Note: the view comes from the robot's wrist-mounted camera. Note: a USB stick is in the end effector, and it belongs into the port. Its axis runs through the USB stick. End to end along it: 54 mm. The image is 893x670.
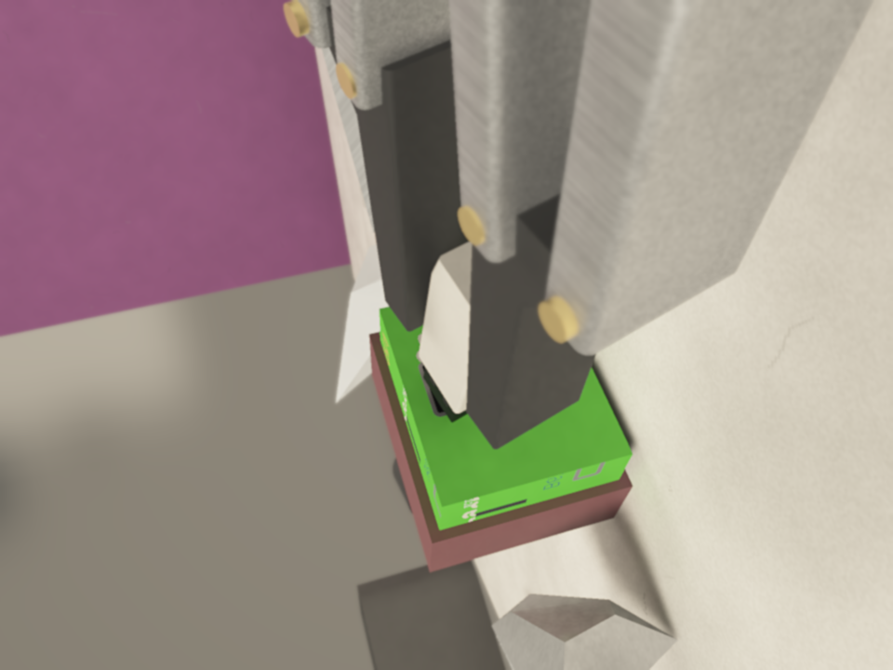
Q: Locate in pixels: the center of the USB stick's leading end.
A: [445, 395]
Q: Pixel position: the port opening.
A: [440, 386]
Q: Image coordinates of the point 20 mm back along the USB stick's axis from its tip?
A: [455, 362]
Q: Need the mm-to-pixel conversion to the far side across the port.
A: 3.9
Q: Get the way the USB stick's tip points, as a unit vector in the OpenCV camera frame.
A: [-0.09, 0.38, 0.92]
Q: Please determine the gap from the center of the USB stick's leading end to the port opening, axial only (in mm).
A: 2 mm
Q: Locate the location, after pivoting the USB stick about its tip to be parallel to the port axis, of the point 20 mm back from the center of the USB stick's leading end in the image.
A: [450, 343]
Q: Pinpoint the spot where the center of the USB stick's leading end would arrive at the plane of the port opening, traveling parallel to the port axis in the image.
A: [445, 400]
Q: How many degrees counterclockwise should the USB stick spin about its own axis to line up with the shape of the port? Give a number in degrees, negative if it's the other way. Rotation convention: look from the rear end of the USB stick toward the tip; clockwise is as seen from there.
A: -15
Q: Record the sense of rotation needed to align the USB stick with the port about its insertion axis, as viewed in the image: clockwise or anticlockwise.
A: clockwise
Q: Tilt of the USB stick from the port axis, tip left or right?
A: left
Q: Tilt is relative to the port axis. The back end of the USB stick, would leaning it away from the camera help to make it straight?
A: Yes
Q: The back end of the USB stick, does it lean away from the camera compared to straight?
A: No
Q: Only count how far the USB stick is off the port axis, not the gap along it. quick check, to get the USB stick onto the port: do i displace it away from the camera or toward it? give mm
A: away from the camera, 4 mm
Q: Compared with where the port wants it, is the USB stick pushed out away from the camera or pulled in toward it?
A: Pulled in
